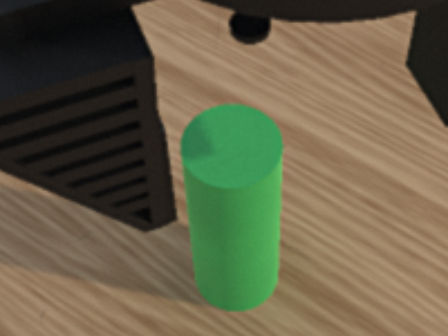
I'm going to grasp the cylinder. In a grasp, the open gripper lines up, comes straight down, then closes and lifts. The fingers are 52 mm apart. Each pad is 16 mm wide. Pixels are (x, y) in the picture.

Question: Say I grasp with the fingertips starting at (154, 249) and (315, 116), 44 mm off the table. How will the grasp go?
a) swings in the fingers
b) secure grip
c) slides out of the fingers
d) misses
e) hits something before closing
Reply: b
